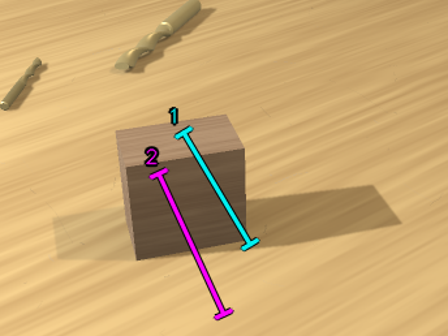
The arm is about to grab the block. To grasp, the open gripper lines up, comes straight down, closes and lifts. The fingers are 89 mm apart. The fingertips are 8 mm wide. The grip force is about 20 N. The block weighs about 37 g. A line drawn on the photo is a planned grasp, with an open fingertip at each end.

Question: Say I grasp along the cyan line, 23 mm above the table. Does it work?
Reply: Yes.
